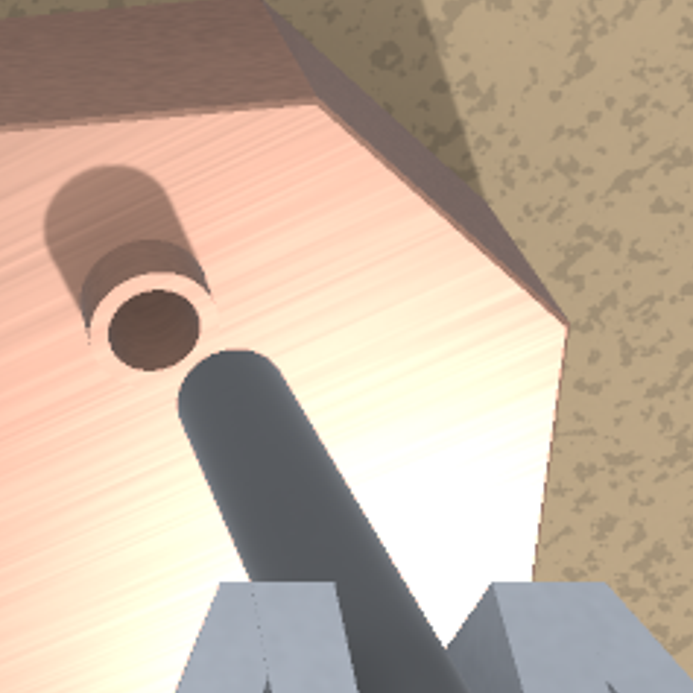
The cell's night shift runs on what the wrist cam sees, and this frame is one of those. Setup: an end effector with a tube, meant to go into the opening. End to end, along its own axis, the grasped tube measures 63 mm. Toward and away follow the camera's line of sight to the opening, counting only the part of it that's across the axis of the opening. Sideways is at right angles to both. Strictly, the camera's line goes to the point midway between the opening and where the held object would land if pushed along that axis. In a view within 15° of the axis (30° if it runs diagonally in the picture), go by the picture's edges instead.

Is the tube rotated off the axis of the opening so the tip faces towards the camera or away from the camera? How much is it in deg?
away, 8°

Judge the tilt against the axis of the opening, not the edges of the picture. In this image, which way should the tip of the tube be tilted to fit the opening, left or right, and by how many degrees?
Right, 3 degrees

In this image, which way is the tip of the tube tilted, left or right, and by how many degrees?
Left, 3 degrees

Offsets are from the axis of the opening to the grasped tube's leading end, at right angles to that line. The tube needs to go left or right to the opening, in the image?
Left

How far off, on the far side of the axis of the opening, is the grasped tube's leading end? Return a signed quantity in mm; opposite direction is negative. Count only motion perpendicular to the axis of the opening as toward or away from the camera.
-8
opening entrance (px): (154, 330)
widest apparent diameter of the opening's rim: 94 px
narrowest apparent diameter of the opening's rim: 79 px
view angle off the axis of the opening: 30°
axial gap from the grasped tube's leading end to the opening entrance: 25 mm
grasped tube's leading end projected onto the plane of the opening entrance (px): (167, 218)
